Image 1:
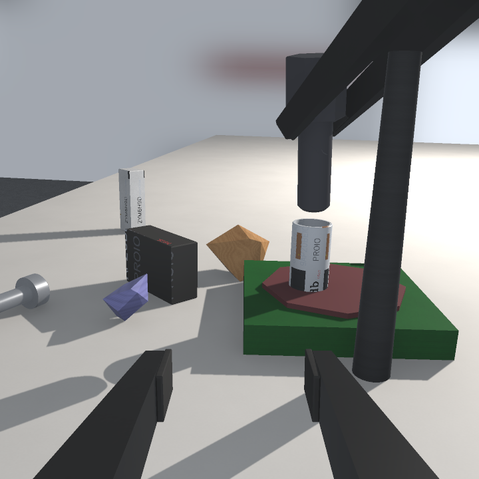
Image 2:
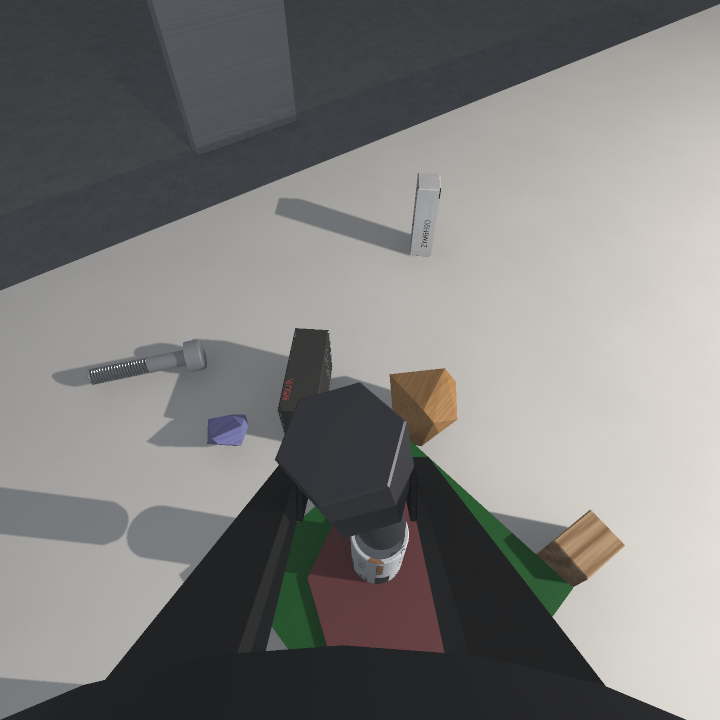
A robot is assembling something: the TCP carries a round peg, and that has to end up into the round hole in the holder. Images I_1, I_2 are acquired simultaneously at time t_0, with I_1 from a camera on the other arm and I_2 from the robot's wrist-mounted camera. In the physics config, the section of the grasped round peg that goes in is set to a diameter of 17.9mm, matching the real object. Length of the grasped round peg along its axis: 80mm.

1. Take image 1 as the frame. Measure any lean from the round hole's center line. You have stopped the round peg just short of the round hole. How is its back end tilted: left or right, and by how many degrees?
Left, 2.3°
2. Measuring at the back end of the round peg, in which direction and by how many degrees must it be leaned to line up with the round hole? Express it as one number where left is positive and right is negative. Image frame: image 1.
-2.3°
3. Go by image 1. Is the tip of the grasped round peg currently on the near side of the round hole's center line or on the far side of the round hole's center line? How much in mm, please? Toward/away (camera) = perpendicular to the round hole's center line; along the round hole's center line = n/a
0.6 mm to the far side
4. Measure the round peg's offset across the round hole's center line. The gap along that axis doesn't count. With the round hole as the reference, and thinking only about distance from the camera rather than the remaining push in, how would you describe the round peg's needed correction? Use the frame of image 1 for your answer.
Closer to the camera
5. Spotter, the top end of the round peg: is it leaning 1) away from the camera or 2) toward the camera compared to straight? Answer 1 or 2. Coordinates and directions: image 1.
2
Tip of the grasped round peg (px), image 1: (313, 207)
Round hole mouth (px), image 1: (312, 222)
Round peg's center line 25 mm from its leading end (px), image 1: (314, 164)
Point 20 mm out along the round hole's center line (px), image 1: (314, 187)
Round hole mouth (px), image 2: (379, 532)
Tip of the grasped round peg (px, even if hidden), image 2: (381, 525)
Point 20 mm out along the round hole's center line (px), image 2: (381, 515)
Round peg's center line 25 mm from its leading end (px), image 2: (372, 506)
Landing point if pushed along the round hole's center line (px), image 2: (381, 531)
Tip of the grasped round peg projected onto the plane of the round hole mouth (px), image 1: (312, 222)
